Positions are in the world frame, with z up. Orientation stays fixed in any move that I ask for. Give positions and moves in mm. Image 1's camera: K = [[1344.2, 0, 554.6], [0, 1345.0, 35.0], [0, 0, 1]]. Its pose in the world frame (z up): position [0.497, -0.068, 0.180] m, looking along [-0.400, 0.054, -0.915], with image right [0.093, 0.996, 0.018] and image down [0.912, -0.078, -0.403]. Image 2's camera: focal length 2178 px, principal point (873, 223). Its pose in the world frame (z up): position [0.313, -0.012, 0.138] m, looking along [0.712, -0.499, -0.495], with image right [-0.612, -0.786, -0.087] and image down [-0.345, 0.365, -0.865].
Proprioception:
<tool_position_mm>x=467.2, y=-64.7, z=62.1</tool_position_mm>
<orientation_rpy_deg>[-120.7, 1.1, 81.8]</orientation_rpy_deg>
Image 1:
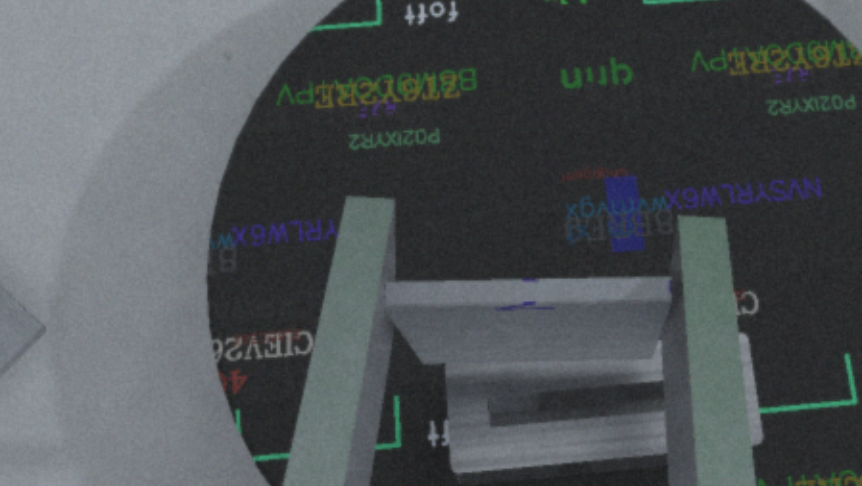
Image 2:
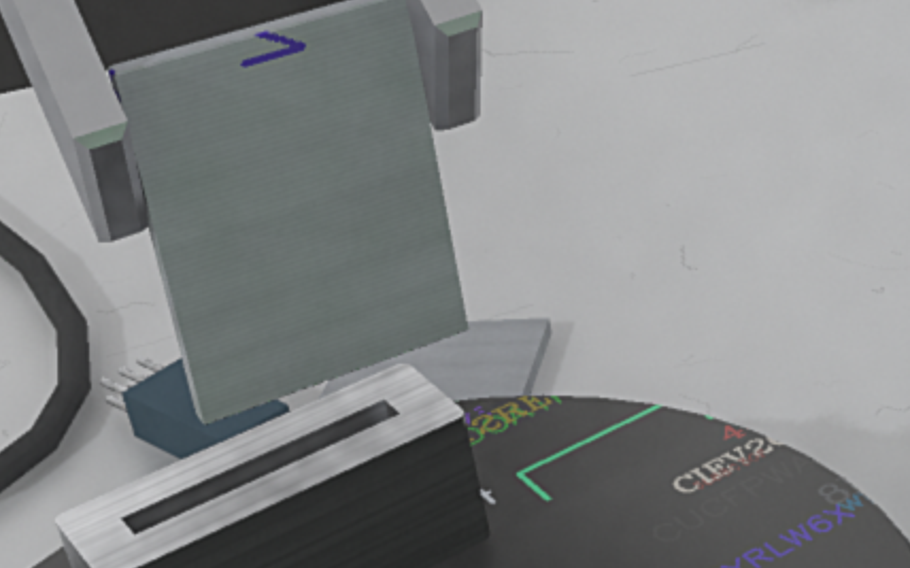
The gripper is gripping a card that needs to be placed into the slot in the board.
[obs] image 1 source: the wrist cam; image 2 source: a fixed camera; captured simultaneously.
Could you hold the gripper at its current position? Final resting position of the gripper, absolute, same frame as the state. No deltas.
x=467.2, y=-64.7, z=62.1
